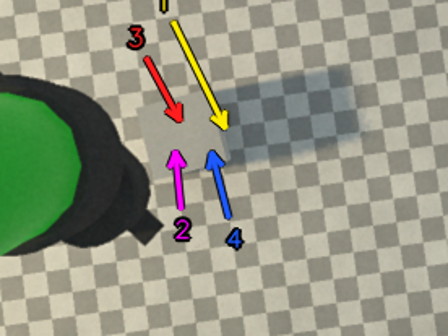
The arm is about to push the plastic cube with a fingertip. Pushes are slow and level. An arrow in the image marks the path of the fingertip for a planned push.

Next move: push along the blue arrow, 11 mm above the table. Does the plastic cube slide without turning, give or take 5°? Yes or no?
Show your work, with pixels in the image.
The push goes from (228, 216) to (211, 153).
In the image, it goes mostly up.
The center of mass is at (184, 134).
The push's line passes right of the center of mass.
Pushing up, right of the center of mass, turns it counterclockwise.
Answer: No
